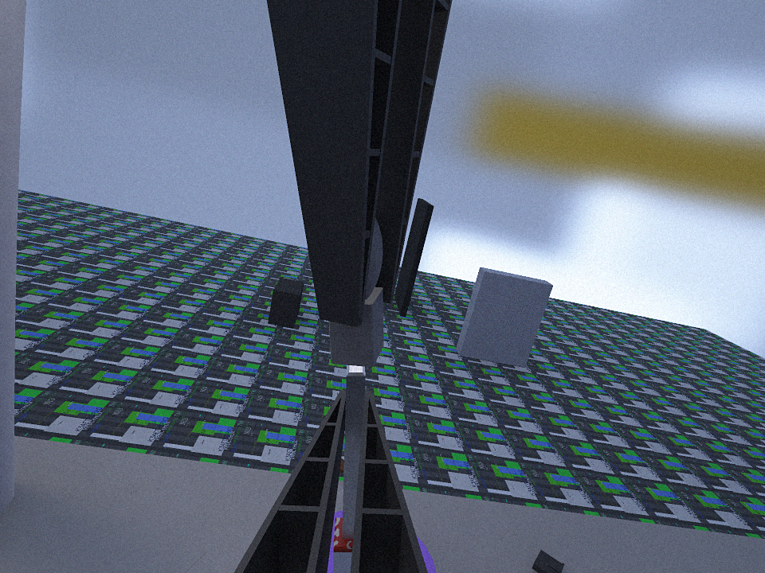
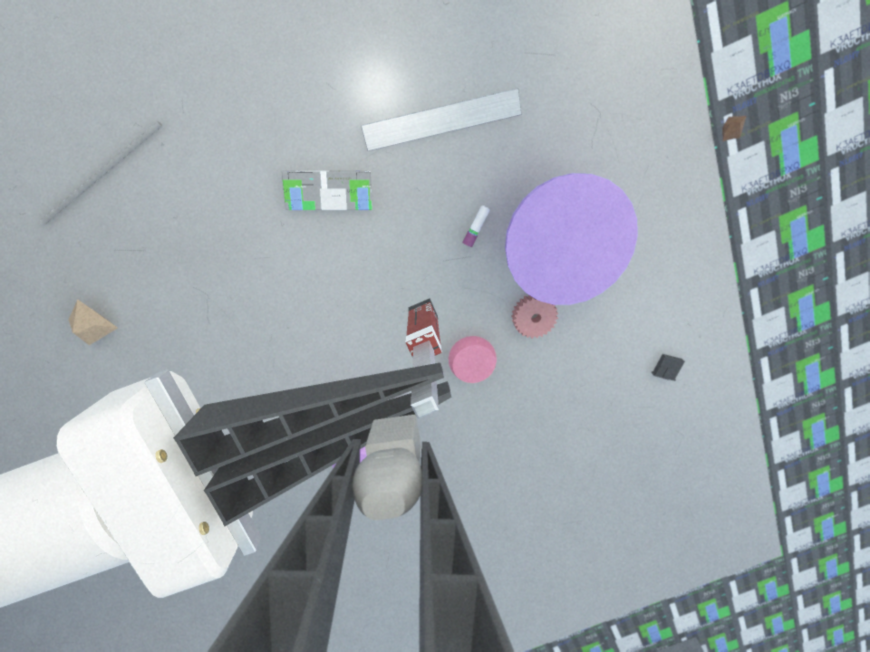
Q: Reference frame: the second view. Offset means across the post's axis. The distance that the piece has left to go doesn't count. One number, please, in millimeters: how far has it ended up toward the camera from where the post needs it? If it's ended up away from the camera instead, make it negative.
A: -5.2 mm
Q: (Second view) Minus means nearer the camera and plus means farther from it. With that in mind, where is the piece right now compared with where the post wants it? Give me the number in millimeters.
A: +5.2 mm
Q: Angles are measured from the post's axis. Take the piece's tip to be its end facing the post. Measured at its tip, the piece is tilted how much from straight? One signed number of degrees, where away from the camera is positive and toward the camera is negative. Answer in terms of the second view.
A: +3°
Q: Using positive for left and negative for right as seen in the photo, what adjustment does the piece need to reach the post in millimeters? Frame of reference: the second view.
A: -9.5 mm
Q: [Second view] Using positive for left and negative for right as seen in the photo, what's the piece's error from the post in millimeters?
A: +9.5 mm
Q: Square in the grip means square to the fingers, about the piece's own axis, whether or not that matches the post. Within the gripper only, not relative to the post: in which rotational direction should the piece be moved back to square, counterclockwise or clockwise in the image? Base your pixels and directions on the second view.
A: Clockwise
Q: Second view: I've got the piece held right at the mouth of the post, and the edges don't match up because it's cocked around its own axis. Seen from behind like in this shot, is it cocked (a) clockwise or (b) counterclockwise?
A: a
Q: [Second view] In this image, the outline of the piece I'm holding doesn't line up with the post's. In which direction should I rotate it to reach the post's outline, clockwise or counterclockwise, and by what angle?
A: Counterclockwise, 15°.
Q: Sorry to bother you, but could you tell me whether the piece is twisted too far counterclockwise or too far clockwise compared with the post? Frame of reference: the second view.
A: Clockwise
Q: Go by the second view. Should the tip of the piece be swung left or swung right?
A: It should be swung left.
